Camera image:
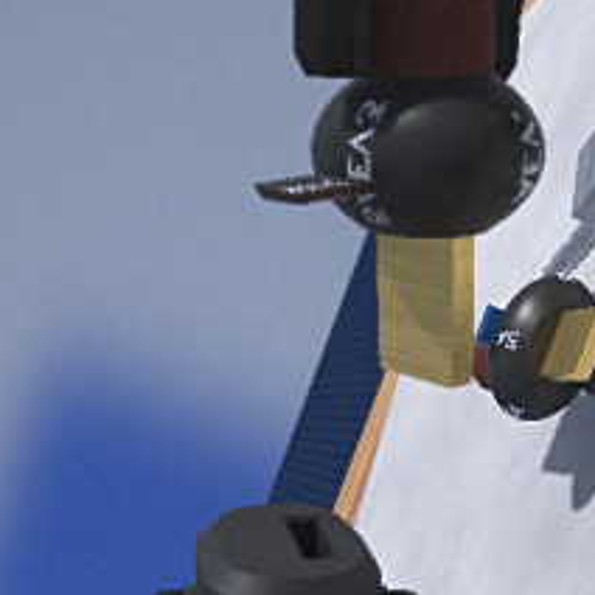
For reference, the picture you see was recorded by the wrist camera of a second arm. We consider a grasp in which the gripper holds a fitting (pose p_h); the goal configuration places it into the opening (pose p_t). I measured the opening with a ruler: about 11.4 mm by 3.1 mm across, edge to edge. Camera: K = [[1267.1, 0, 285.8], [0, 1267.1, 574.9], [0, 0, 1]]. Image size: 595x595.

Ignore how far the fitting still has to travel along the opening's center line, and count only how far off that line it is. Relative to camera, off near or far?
Far
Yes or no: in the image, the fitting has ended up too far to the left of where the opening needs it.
No
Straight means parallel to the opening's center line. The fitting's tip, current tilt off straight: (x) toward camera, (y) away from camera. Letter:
y
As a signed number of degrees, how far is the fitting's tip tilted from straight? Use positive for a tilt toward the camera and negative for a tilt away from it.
-2°
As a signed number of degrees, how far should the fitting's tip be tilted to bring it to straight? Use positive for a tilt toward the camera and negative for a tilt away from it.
+2°
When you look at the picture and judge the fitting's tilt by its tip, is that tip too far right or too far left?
The tip is too far right.
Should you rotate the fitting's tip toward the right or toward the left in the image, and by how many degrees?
Toward the left, 3°
